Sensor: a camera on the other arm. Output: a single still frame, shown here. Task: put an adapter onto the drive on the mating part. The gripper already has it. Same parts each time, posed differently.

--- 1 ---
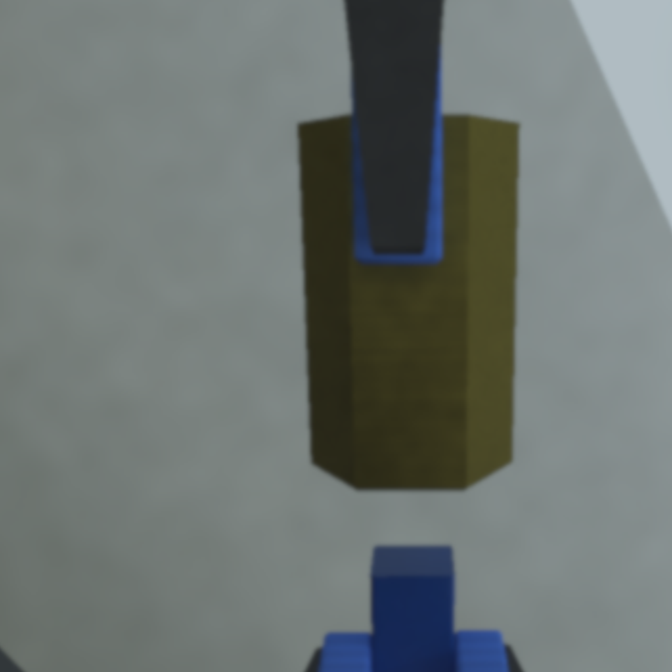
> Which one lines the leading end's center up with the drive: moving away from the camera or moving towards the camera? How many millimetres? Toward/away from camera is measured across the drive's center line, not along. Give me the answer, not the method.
0 mm
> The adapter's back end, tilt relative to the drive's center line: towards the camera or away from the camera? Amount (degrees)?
0.0°
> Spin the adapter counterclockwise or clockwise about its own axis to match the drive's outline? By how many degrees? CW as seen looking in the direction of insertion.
0.0°
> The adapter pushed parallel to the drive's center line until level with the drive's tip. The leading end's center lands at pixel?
[412, 559]
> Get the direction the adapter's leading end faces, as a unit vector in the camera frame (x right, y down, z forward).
[0.00, 0.96, 0.27]

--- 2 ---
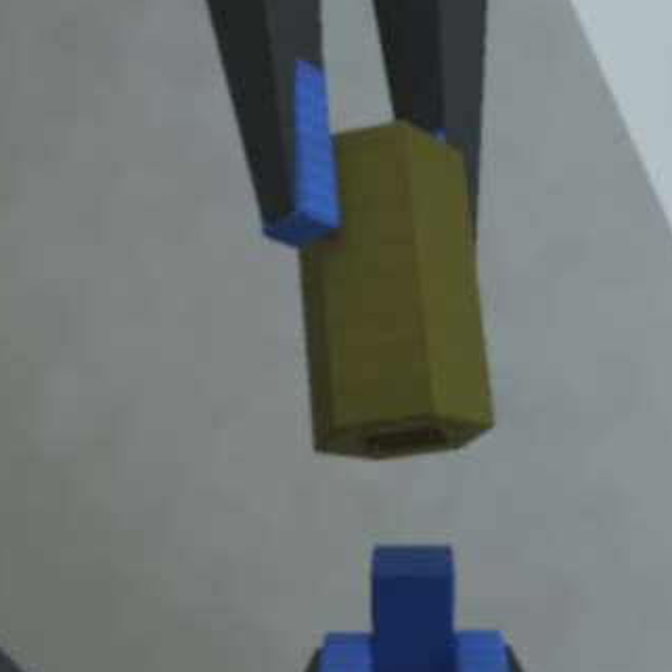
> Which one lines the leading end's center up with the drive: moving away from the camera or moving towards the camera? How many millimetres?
towards, 9 mm
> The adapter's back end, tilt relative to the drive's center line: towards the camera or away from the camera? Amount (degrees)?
away, 27.6°
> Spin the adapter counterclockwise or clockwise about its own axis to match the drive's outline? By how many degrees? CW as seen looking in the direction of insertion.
counterclockwise, 9.5°
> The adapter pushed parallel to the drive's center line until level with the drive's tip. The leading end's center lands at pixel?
[404, 533]
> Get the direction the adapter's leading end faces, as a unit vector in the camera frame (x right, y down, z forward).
[0.10, 0.97, -0.21]

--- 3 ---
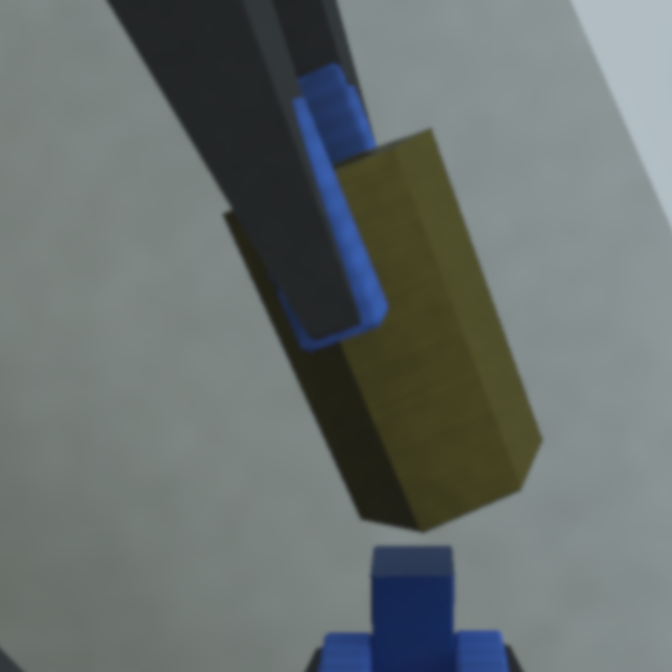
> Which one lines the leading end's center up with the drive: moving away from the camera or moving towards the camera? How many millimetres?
0 mm
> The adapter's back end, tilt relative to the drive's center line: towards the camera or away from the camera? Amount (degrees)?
towards, 6.6°
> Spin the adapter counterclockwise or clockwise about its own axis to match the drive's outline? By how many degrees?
clockwise, 9.5°
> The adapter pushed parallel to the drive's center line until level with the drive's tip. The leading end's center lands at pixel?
[452, 558]
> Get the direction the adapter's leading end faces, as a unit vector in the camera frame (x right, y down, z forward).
[0.35, 0.87, 0.35]

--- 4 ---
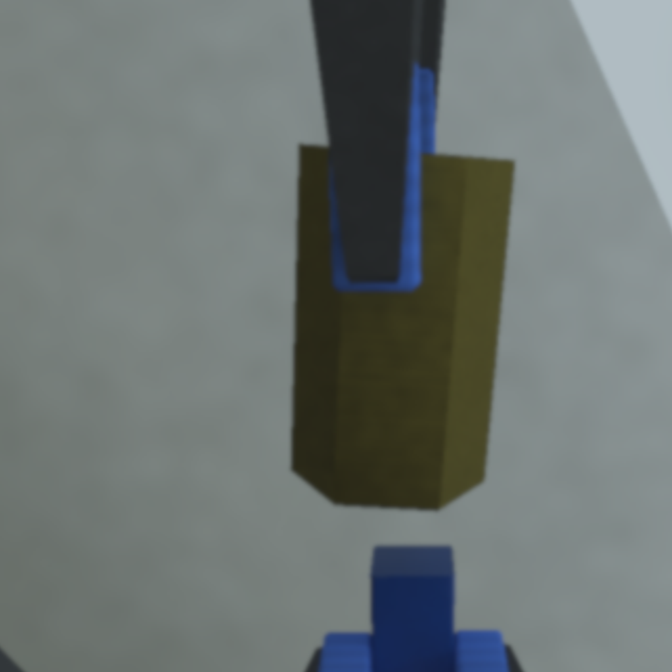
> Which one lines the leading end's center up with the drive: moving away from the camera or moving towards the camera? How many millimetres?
towards, 4 mm
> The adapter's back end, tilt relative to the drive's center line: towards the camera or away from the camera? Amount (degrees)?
towards, 3.2°
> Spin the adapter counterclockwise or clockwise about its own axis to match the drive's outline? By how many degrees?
clockwise, 0.9°
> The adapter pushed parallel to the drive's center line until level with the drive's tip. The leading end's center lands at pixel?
[389, 549]
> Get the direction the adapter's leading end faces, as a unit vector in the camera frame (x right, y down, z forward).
[-0.07, 0.95, 0.32]

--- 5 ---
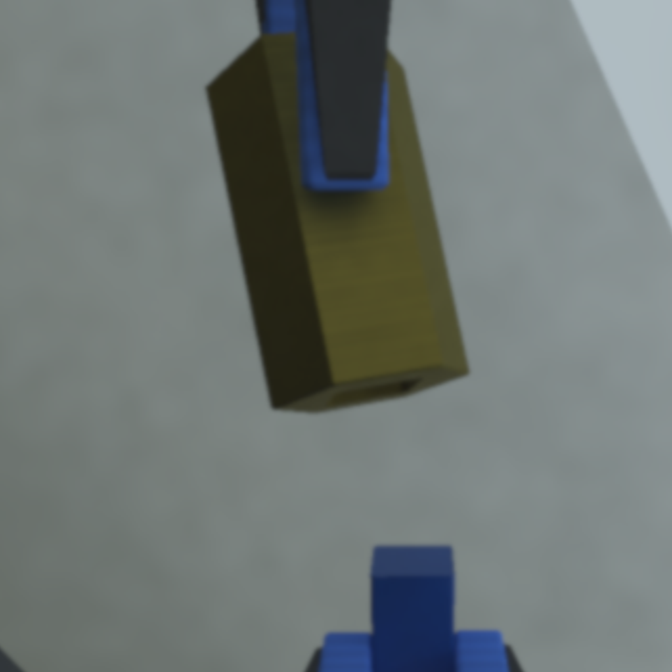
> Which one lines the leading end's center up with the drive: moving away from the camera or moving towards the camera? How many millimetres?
0 mm
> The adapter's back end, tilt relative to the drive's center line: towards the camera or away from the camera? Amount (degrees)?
away, 18.9°
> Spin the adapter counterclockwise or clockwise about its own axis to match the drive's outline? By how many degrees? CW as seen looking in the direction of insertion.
clockwise, 14.7°
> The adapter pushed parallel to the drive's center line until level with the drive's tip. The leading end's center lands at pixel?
[377, 559]
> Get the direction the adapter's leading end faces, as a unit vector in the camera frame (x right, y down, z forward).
[0.21, 0.98, -0.05]

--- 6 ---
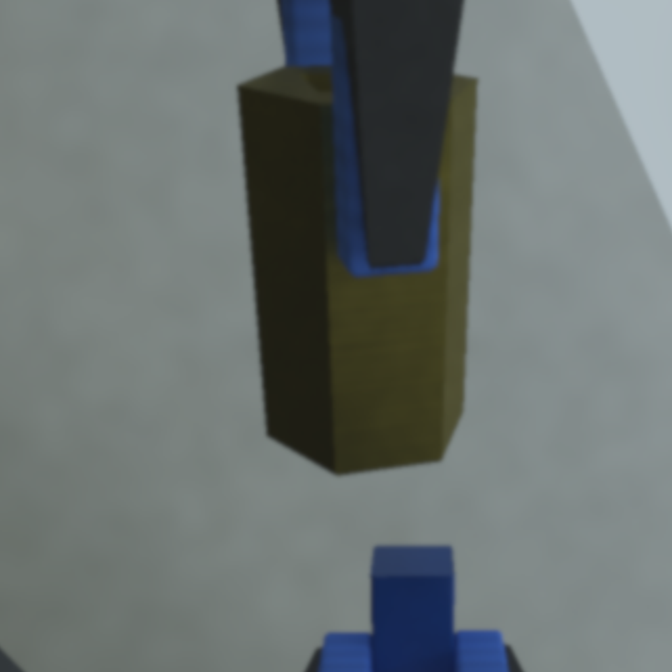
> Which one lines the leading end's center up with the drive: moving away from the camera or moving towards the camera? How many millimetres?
towards, 1 mm
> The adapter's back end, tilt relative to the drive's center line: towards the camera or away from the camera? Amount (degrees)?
towards, 15.7°
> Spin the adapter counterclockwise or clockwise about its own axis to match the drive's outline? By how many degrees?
clockwise, 16.0°
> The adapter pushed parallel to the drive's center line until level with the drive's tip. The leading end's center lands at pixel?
[370, 556]
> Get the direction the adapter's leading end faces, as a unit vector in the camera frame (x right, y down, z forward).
[-0.02, 0.86, 0.52]

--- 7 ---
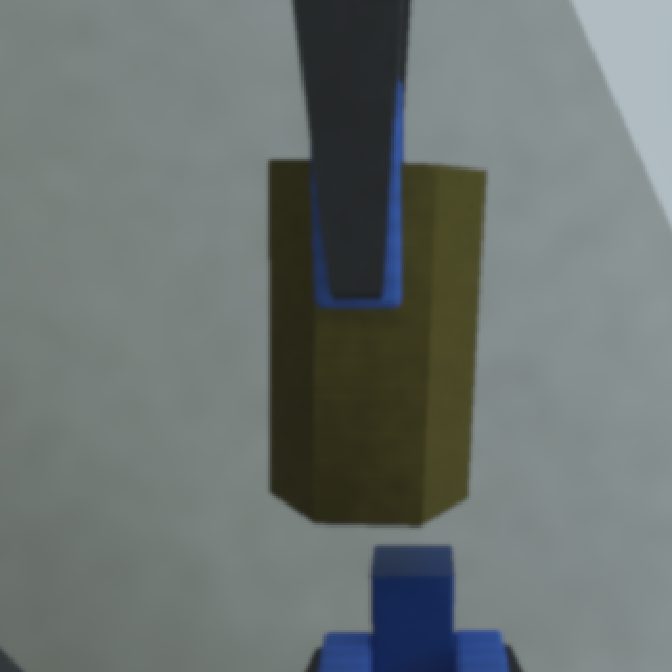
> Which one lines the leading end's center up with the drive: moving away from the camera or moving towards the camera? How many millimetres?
towards, 1 mm
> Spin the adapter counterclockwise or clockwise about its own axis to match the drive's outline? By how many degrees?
clockwise, 1.9°
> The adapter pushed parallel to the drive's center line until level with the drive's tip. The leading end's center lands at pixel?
[370, 558]
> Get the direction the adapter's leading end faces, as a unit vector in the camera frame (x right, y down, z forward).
[-0.04, 0.96, 0.27]

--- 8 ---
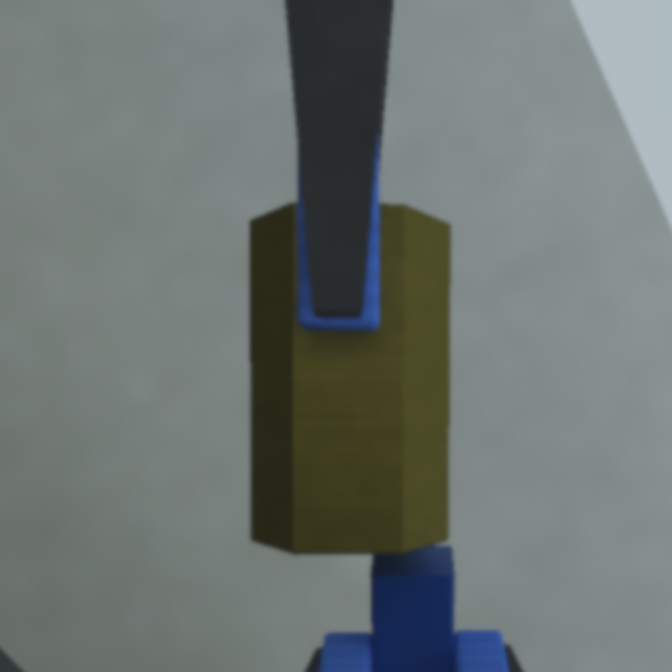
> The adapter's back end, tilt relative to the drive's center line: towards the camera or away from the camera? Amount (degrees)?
away, 12.5°
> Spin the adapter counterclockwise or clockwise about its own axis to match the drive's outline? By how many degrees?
clockwise, 3.0°
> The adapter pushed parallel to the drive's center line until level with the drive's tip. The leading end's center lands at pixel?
[350, 560]
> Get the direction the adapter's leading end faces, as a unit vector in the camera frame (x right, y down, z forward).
[-0.01, 1.00, 0.05]
